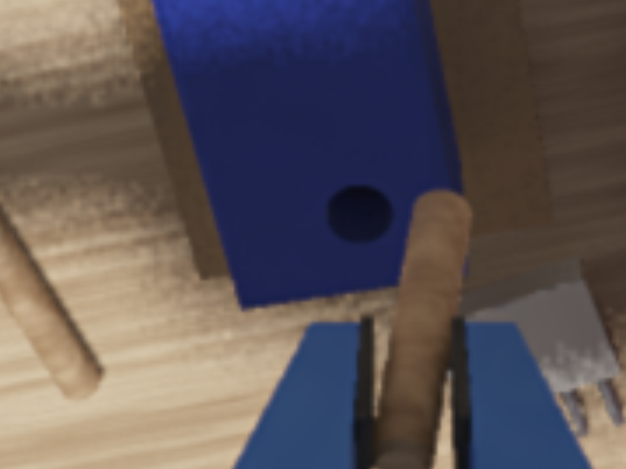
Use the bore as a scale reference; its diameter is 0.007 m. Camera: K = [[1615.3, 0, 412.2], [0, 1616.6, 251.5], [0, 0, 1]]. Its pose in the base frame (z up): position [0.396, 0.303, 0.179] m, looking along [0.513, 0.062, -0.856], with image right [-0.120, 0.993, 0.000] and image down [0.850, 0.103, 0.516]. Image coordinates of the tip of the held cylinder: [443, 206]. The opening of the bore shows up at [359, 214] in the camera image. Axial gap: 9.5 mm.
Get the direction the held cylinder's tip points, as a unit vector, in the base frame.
[-0.23, 0.10, -0.97]

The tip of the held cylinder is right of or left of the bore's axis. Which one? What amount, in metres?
right, 0.0083 m

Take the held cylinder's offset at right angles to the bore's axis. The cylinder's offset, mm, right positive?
8.3 mm

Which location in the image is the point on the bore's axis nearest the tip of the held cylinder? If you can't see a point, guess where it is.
[356, 262]

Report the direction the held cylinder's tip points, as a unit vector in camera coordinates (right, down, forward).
[0.13, -0.69, 0.72]

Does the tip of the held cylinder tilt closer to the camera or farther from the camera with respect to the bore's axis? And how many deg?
closer, 12.8 deg

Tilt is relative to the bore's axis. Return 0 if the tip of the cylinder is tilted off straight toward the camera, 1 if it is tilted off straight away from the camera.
0

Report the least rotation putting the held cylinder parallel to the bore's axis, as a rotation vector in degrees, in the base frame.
[-6, -13, 0]

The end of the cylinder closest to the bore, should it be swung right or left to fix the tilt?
It should be swung left.

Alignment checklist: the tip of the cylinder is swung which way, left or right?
right

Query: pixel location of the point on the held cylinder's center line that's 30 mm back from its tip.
[403, 449]

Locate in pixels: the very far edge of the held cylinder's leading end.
[443, 222]

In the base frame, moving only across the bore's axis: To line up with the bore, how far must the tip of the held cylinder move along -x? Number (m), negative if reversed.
-0.0073

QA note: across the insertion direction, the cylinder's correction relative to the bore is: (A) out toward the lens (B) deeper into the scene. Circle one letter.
B

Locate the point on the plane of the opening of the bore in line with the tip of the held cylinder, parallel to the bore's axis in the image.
[442, 160]
